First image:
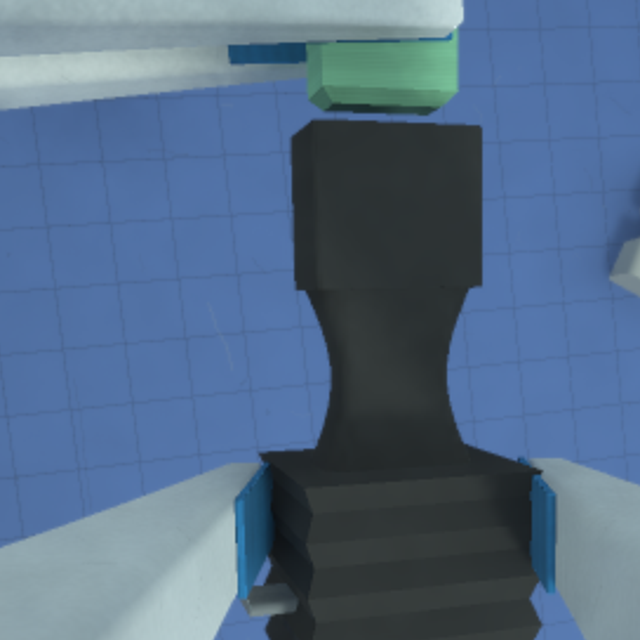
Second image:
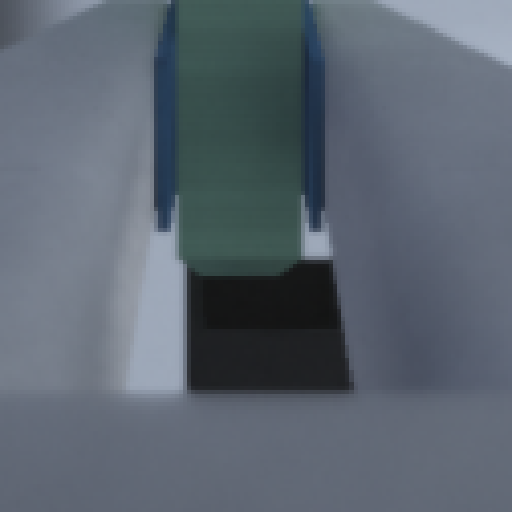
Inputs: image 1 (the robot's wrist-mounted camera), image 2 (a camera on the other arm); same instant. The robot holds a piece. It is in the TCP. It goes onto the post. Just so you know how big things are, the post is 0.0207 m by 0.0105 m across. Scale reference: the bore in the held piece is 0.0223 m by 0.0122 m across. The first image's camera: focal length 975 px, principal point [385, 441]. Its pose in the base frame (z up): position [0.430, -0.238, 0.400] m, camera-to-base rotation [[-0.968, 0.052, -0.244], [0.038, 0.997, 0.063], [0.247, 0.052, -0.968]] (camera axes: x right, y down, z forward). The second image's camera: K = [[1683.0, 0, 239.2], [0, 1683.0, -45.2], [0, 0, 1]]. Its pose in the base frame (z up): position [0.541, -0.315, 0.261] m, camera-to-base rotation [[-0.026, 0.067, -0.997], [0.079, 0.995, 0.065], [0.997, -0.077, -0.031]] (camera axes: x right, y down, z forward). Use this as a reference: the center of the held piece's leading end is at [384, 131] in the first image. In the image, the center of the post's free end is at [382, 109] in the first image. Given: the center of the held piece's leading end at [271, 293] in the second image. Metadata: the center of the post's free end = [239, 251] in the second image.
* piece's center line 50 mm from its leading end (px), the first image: [390, 463]
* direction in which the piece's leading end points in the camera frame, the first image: [-0.02, -0.99, -0.14]
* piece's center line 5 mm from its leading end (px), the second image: [271, 348]
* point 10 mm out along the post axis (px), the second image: [239, 361]
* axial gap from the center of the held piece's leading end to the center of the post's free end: 4 mm
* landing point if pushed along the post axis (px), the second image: [271, 253]
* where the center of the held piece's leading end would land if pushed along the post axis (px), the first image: [383, 105]

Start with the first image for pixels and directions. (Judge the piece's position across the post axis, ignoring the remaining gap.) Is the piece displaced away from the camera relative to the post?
No

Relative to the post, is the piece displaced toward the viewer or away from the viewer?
Toward the viewer

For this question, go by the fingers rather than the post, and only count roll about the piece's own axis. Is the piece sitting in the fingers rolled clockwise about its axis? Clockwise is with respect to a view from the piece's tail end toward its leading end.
yes

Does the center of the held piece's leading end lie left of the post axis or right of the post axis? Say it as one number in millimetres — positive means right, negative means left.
0

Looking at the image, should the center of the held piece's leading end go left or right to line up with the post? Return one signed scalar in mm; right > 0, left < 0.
0

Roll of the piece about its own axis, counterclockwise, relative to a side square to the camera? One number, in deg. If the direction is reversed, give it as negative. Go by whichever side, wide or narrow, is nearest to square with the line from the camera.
-18

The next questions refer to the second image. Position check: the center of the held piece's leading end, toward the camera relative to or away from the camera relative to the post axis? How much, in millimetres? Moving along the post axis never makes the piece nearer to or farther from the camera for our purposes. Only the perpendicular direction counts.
toward, 1 mm
